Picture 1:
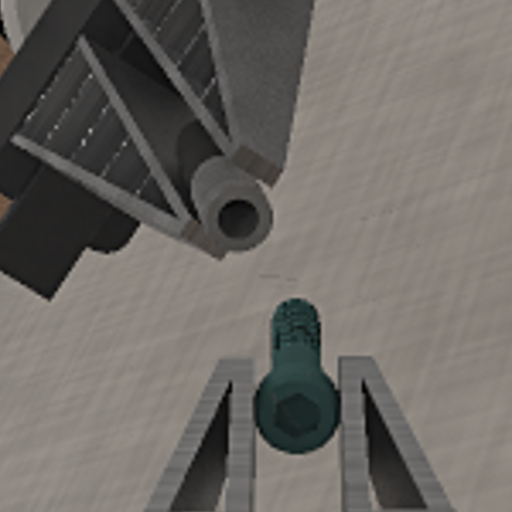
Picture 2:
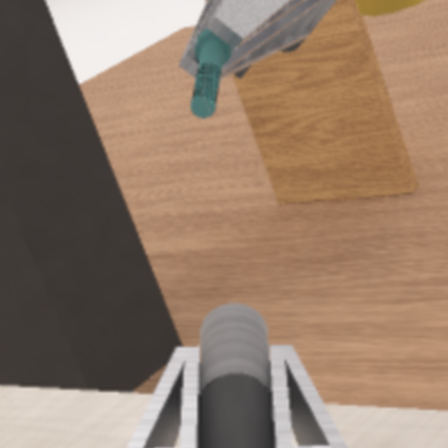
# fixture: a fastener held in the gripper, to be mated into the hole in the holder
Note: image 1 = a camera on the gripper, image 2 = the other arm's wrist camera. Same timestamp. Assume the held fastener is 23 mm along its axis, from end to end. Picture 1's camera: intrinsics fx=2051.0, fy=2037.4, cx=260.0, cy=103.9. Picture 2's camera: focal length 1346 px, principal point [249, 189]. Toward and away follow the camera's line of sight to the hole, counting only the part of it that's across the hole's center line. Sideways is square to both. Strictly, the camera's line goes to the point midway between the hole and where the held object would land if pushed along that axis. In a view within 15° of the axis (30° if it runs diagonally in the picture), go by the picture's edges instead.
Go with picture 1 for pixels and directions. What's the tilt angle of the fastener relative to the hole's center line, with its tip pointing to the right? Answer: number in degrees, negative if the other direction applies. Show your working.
Tip at [295, 320]
20 mm back along its center line: [297, 403]
If it were straight, that would be at [334, 401]
The difference has a component of 34.9 px to the left
At about 13.64 px/mm, that's 34.9 / 13.64 = 2.6 mm
Its tail end leans asin(2.6 / 20) = 7° that way, so its tip points to the right
Answer: 7

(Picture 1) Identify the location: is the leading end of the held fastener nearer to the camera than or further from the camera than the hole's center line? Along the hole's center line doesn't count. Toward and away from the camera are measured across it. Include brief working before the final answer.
Picture 1: tip at [295, 320], hole at [238, 219]
Picture 2: tip at [202, 107], hole at [234, 330]
Let g be the gap along the axis, d the offset away from picture 1's camera, and s the offset to the right in picture 1
s ≈ 0.9 mm
In picture 1 it looks 9.6 mm out along the axis: 0.28 g + 0.96 d - 0.01 s = 9.6
In picture 2 it looks 34.3 mm out along the axis: 0.52 g - 0.72 d - 0.45 s = 34.3
Solving: g = 57.4 mm, d = -6.7 mm
Answer: nearer
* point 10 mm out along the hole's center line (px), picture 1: [249, 243]
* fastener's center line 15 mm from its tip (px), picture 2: [210, 63]
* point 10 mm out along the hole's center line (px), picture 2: [233, 288]
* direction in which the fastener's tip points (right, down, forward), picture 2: [-0.06, 0.53, -0.84]
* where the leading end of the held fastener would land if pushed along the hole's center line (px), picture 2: [197, 293]
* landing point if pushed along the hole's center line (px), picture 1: [221, 164]

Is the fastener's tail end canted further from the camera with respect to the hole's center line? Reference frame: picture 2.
no

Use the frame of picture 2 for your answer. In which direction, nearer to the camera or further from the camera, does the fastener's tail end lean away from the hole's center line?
nearer
